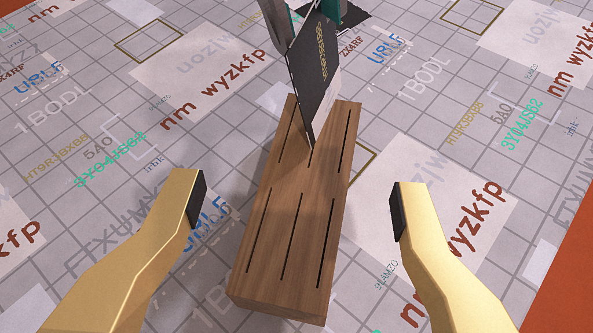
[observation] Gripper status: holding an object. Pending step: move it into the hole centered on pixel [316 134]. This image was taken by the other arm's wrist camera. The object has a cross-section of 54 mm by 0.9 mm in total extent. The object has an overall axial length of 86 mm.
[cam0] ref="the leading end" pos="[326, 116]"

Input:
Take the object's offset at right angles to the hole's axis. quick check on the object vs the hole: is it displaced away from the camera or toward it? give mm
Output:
away from the camera, 9.8 mm

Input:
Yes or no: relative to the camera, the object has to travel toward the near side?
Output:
Yes

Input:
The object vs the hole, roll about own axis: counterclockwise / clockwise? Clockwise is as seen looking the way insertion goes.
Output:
Clockwise

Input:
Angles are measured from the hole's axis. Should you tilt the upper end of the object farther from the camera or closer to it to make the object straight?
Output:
farther

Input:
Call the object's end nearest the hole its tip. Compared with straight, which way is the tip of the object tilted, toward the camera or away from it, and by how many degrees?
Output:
Away from the camera, 6°

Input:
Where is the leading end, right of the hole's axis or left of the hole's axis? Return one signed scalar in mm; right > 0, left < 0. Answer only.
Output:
6.8

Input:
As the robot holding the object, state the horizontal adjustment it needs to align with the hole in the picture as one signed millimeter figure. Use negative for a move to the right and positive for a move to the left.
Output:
+6.8 mm

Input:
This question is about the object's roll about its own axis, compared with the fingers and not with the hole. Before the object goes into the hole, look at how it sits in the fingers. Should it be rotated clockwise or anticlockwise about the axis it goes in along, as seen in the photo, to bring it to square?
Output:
It should be rotated clockwise.

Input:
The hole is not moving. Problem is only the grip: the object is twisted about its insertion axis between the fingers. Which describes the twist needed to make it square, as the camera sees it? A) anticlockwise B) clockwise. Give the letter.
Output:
B

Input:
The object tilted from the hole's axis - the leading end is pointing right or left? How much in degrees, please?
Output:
Right, 7°

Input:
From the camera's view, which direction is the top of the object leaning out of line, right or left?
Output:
Left

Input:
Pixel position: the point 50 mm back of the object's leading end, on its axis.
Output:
[318, 65]

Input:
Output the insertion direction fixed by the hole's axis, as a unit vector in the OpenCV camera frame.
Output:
[0.04, 0.53, 0.85]

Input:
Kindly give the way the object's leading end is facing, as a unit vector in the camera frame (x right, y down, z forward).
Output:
[0.17, 0.44, 0.88]

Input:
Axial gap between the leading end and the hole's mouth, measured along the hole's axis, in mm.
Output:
7.8 mm

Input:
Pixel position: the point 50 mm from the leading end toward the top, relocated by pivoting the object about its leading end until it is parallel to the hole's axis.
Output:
[330, 58]

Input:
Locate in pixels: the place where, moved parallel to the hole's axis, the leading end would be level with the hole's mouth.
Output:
[326, 123]
